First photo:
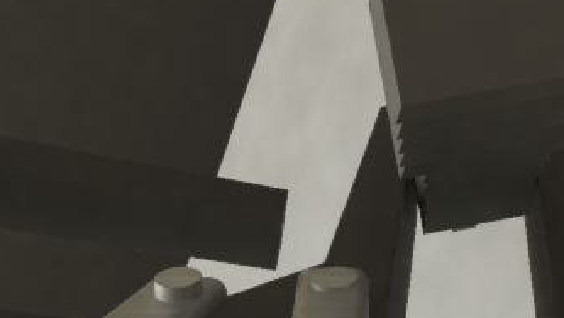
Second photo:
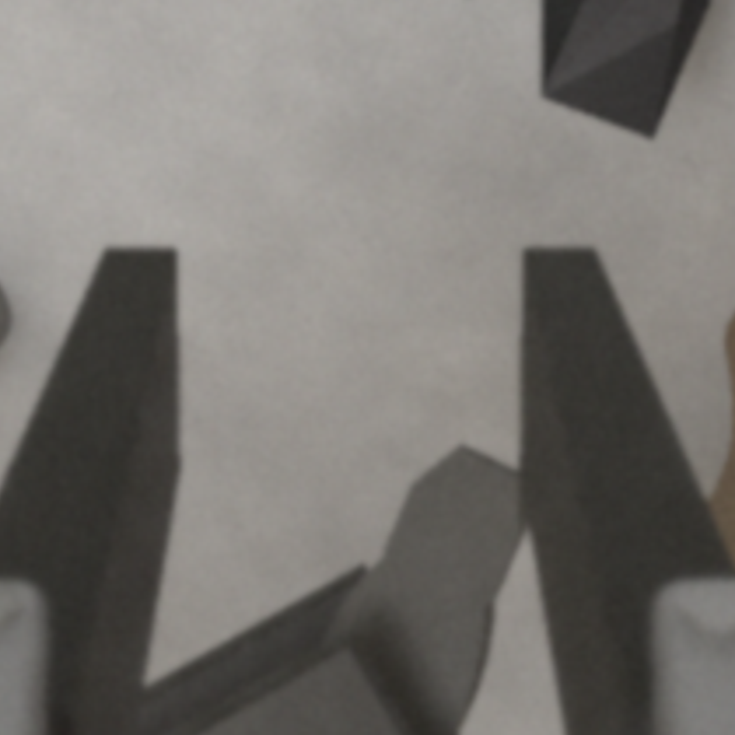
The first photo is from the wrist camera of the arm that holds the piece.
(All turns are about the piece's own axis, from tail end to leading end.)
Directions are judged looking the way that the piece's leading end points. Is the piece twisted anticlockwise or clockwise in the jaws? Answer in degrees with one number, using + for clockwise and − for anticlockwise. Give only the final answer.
-11.4
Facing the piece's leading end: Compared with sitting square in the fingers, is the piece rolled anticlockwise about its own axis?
No
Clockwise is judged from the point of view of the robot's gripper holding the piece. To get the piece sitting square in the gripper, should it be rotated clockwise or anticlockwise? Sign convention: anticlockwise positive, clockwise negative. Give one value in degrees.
-11.4
